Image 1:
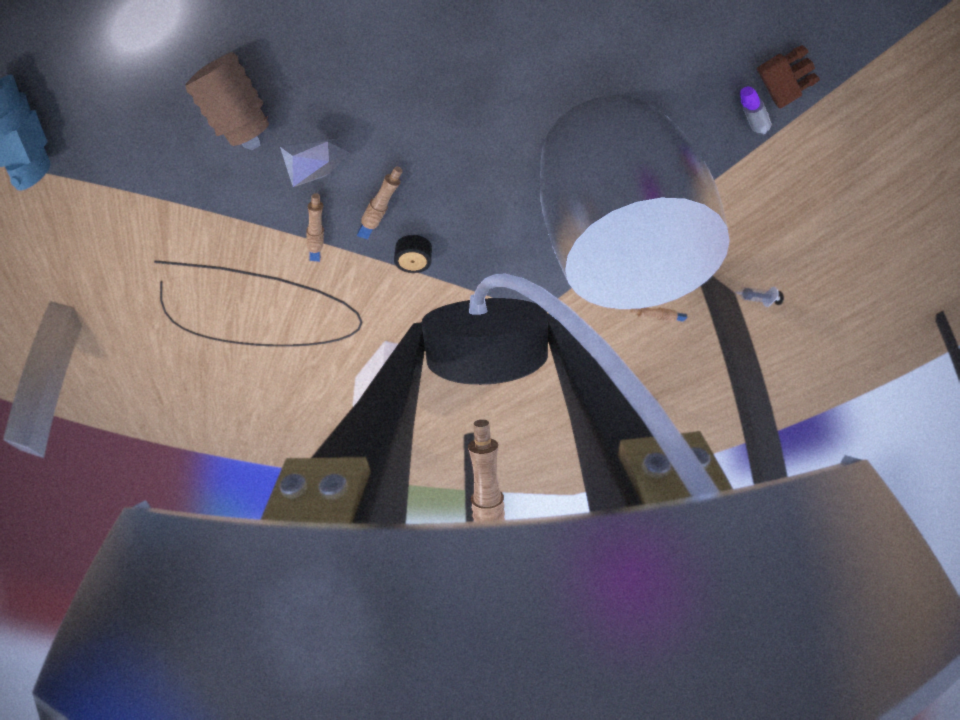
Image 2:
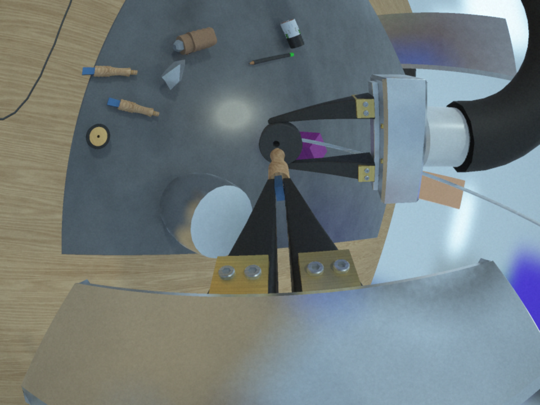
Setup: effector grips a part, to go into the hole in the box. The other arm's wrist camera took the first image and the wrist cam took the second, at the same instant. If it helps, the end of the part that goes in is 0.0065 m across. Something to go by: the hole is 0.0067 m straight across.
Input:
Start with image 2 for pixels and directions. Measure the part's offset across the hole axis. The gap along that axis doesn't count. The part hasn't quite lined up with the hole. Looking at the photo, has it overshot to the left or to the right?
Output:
It has overshot to the right.

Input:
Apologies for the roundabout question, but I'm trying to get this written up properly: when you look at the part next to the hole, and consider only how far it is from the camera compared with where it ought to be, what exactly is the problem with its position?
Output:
It's too close to the camera

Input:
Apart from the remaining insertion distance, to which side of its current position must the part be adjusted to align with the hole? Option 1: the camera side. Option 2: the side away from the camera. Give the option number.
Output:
2

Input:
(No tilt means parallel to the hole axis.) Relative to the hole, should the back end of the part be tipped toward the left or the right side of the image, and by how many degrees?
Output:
Toward the left side, 3 degrees

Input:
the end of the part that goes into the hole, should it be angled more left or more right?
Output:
right

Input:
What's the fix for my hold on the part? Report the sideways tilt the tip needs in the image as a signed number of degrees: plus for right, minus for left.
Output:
3°
